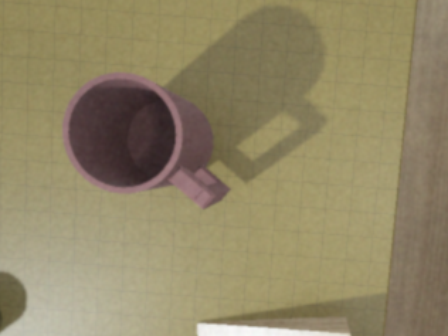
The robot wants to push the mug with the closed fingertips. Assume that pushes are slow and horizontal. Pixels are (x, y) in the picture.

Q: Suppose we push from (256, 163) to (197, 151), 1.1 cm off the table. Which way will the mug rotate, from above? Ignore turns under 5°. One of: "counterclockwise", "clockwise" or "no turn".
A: no turn
